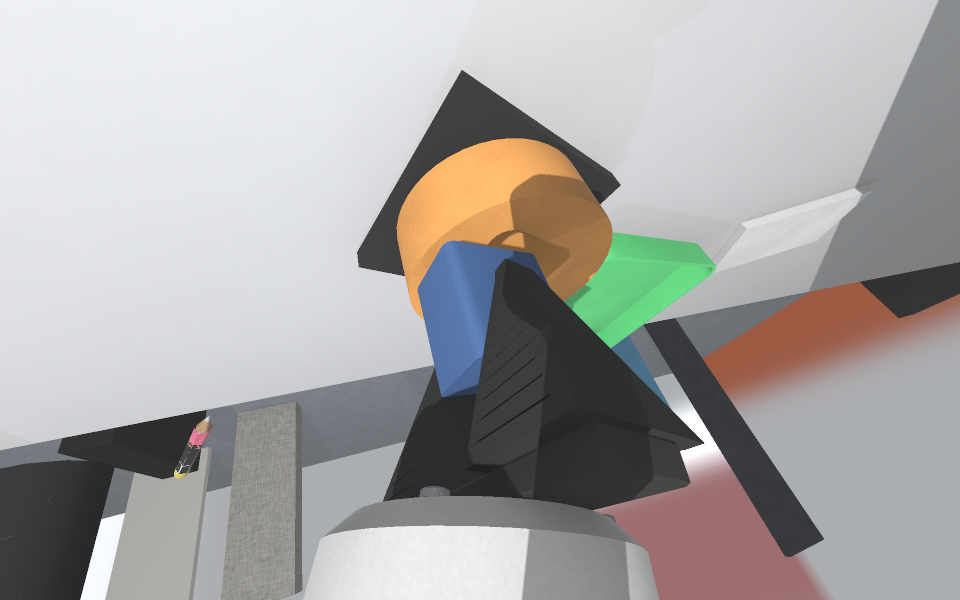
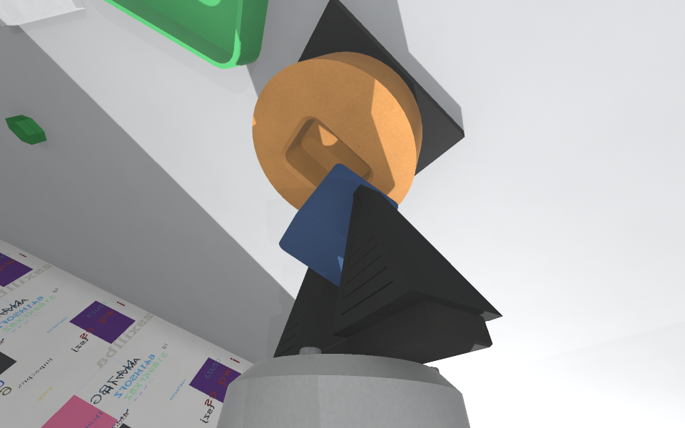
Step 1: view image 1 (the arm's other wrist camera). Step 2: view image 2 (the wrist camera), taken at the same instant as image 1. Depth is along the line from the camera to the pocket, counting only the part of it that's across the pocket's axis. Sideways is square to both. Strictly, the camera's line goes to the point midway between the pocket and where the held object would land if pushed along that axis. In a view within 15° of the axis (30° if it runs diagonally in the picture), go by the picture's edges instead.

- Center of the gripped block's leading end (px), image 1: [476, 273]
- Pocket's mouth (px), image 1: [518, 270]
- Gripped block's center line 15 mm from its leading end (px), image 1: [489, 308]
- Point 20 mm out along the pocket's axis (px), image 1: [535, 311]
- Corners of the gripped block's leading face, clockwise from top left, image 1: [446, 238], [538, 254], [499, 299], [414, 293]
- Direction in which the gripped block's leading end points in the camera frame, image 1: [-0.27, -0.81, 0.52]
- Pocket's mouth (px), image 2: [324, 166]
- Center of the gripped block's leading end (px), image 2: [355, 201]
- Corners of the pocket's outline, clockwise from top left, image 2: [308, 115], [374, 175], [337, 208], [280, 159]
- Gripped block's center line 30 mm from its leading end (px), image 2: [334, 240]
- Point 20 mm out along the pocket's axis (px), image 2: [307, 186]
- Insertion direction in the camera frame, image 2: [0.33, -0.58, 0.75]
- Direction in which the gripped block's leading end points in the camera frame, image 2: [0.33, -0.58, 0.75]
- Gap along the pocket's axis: 6.2 mm
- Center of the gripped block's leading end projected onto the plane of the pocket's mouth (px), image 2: [358, 194]
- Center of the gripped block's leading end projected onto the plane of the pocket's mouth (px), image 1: [472, 260]
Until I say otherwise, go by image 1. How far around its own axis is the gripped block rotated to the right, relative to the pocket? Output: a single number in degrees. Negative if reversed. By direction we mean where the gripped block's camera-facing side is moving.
-8
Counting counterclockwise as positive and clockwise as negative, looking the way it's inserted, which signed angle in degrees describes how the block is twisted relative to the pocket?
8°
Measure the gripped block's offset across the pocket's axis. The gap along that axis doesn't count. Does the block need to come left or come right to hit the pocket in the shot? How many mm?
Right, 15.0 mm
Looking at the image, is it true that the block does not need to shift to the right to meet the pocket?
No
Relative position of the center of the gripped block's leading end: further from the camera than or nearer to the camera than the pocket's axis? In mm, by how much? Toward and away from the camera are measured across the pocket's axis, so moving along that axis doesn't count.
Nearer, 17.6 mm
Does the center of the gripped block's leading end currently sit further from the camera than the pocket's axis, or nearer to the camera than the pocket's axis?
Nearer
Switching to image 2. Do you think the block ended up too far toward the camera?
No
